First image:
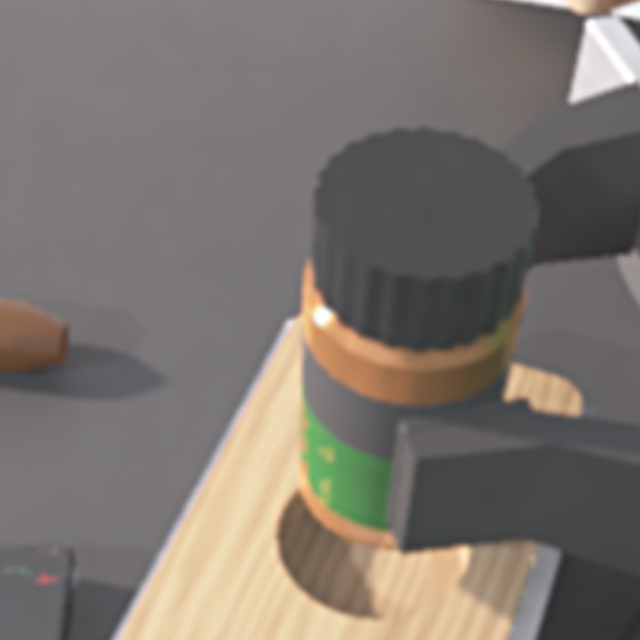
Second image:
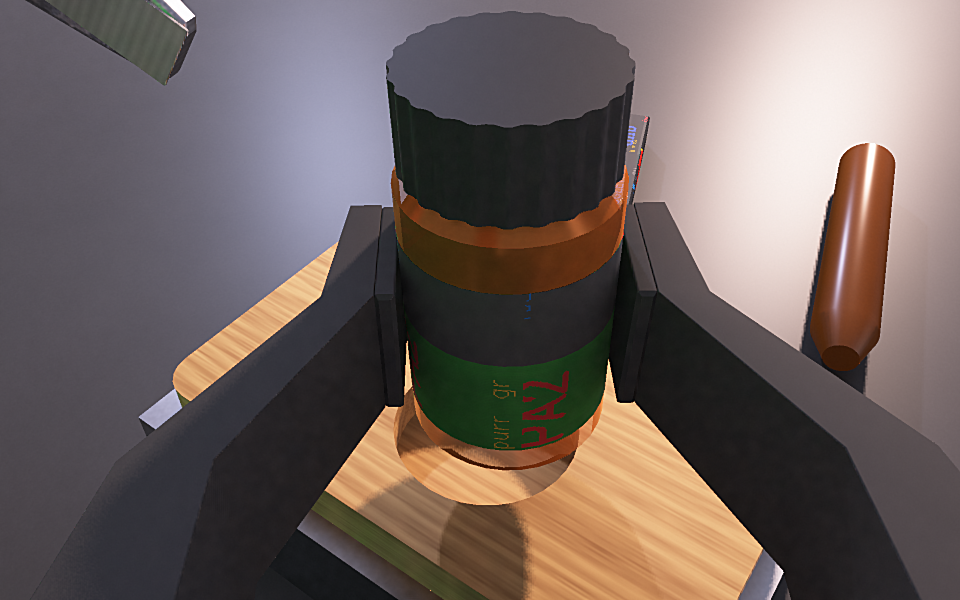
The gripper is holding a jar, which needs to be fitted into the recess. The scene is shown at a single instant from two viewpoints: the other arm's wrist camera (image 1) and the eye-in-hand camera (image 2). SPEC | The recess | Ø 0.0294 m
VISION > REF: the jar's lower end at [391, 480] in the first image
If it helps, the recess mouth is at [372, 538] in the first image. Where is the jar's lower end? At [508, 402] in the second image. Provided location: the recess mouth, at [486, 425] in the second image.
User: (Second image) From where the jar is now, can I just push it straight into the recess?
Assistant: No. Move the jar 3.2 mm left and 2.9 mm away from the camera. Then guide it straight in.
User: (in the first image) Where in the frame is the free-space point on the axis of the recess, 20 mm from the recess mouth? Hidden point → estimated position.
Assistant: [383, 453]
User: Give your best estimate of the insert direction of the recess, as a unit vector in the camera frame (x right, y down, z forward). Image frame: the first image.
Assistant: [-0.06, 0.63, 0.78]
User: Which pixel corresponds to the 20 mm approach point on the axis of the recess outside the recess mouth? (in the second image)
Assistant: [488, 337]
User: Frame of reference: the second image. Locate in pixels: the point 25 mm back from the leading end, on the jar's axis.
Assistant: [508, 273]
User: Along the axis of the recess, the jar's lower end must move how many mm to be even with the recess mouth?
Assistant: 9.4 mm
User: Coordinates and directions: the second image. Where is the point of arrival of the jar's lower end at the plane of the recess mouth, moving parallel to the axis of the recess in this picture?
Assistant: [506, 441]
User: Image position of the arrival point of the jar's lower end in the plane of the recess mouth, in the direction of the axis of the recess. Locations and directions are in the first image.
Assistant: [386, 518]
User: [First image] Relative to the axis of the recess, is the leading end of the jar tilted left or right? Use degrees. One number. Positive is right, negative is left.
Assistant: 1
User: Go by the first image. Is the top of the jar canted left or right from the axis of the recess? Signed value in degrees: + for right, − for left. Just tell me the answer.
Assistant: -1
